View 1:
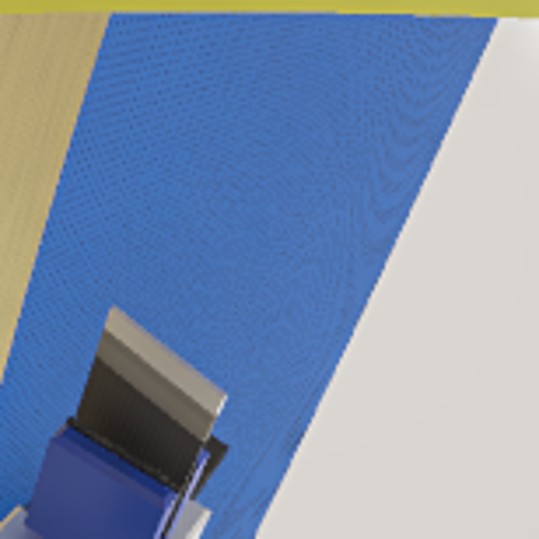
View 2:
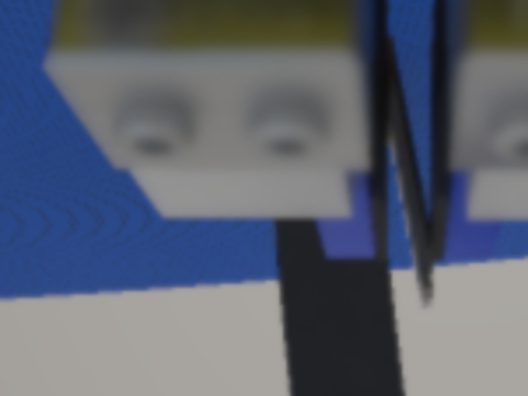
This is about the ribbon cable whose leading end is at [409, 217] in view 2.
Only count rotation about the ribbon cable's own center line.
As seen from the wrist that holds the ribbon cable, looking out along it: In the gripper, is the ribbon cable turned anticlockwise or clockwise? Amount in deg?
Anticlockwise, 11°

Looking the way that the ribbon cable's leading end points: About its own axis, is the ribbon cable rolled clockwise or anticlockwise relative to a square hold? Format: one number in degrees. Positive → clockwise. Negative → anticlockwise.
-11

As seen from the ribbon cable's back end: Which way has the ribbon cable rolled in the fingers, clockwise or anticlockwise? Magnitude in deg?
Anticlockwise, 11°

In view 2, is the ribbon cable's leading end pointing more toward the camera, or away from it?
Away

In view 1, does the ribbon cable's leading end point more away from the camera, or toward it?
Toward
